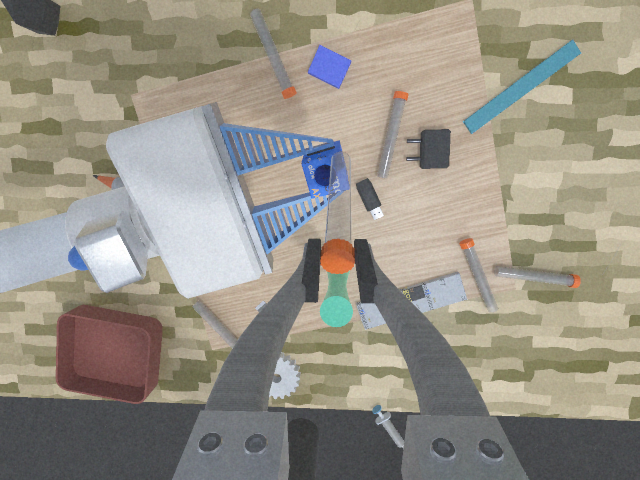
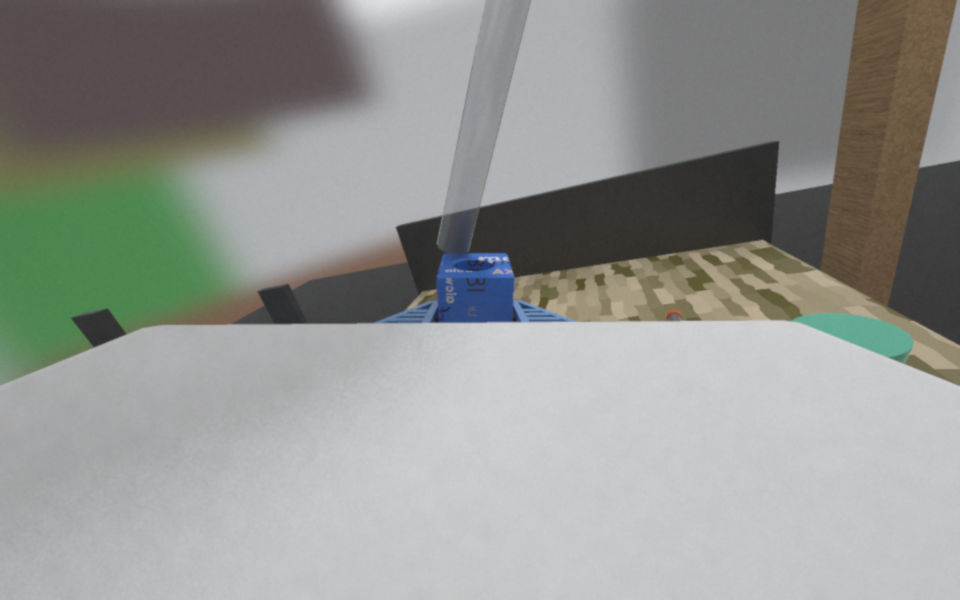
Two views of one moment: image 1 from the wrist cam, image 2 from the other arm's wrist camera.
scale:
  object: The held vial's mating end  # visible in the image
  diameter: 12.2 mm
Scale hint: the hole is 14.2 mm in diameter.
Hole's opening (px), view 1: x=325, y=175
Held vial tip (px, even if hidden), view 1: x=340, y=159
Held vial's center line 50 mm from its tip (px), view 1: x=339, y=206
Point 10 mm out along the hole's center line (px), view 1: x=324, y=180
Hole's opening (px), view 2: x=473, y=263
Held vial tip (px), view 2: x=452, y=248
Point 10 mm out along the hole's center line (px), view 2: x=473, y=234
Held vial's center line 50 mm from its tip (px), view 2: x=485, y=99
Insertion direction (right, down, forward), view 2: [0.00, 0.91, 0.41]
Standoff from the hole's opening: 1.9 mm
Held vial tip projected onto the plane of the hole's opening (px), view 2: x=452, y=253
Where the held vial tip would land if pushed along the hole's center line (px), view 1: x=340, y=159
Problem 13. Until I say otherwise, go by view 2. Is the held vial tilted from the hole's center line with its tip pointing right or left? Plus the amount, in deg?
Left, 13.8°
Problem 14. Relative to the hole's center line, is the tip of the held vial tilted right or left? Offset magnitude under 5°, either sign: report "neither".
Left
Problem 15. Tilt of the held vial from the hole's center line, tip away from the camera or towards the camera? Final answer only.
Away
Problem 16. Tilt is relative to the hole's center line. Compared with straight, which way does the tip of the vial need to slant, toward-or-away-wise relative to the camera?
Toward the camera
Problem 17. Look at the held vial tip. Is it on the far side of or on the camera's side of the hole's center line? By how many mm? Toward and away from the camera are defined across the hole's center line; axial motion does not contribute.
Far side, 12.5 mm
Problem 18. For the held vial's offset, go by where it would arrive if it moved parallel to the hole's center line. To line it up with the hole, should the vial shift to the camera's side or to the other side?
the camera's side
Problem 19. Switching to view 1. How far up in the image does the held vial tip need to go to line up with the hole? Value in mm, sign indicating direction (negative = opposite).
-10.8
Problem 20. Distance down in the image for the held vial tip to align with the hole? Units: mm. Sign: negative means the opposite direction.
10.8
